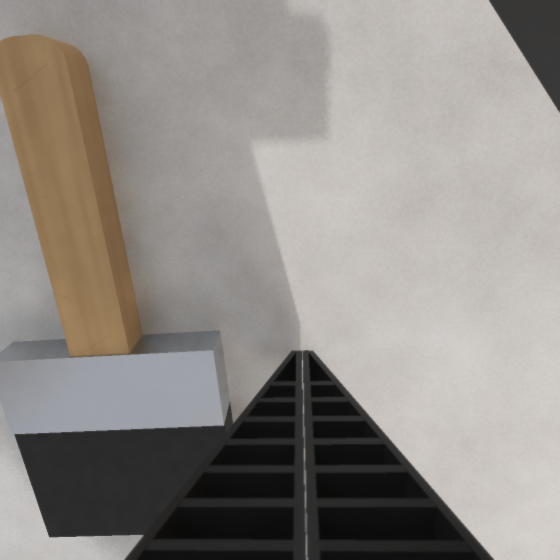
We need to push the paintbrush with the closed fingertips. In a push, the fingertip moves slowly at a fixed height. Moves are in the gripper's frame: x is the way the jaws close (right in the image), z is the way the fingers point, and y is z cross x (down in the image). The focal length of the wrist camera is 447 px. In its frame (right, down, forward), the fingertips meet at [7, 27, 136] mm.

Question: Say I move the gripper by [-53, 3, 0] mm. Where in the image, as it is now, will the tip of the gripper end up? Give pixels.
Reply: [133, 380]

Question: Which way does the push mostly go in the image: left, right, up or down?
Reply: left

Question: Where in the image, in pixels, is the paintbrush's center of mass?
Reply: [115, 378]

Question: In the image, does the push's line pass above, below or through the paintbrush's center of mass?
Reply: Through it

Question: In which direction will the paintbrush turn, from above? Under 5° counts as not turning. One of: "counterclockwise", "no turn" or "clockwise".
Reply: no turn
